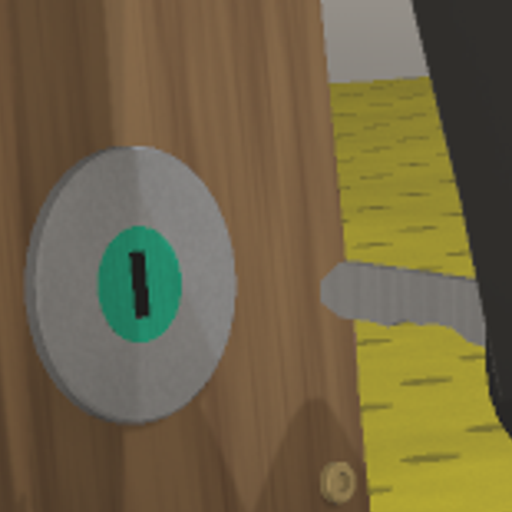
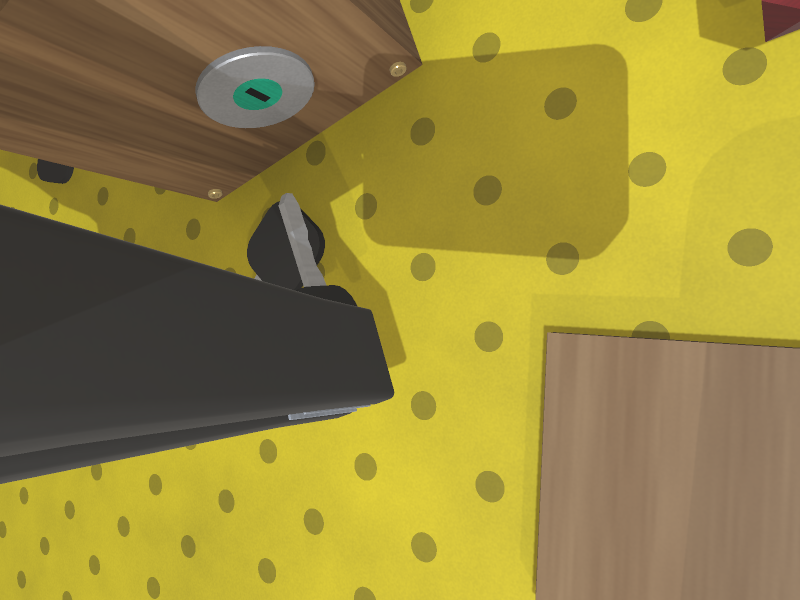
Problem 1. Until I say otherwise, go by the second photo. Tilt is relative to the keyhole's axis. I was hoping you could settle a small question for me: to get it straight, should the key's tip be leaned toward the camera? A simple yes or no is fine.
No
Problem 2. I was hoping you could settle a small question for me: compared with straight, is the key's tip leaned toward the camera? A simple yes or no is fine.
Yes
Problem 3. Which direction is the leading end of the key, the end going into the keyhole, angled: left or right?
left
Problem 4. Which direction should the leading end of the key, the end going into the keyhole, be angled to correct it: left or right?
right
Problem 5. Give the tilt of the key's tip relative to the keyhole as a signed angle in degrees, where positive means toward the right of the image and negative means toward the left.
-2°
